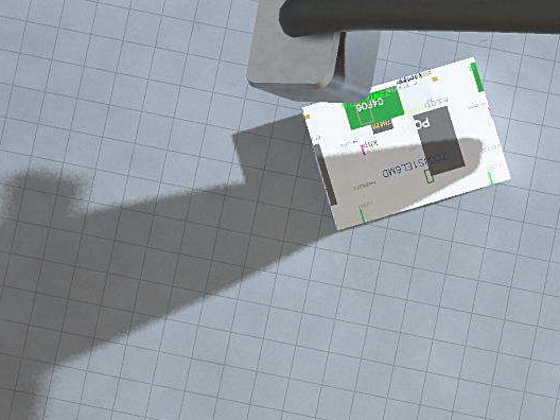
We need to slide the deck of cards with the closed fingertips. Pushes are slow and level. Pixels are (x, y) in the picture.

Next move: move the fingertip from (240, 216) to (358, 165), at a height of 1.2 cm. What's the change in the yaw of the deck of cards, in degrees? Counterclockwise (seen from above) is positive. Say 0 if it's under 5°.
0
